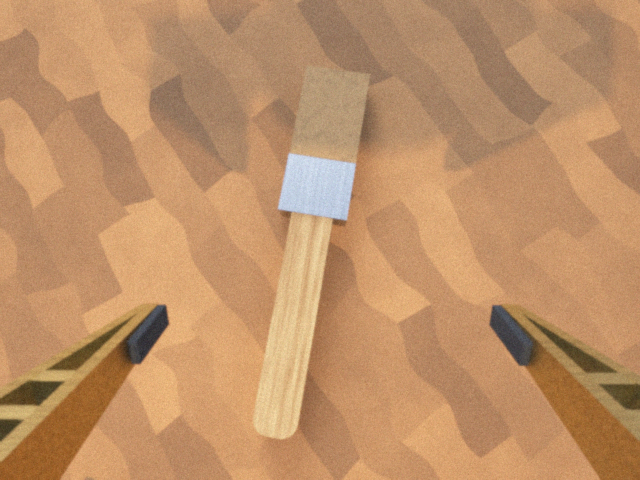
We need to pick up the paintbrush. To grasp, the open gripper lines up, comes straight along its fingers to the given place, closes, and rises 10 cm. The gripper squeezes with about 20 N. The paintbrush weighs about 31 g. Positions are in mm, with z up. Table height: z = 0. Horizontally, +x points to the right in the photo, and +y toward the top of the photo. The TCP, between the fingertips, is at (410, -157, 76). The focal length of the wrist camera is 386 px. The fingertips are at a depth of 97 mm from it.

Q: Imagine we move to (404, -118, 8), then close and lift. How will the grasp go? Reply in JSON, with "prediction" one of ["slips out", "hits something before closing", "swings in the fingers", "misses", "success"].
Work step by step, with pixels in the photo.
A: Open fingertips: (223, 222) and (405, 221)
Their height above the table: 8 mm
Way in: clear.
The fingers overlap it by 6 mm from their tips.
Width at the pads: 25 mm
Once gripped, the pads press on it about 10° from head-on.
Weight: about 31 g
Center of mass: (312, 221)
The pads can hold that.
Answer: {"prediction": "success"}
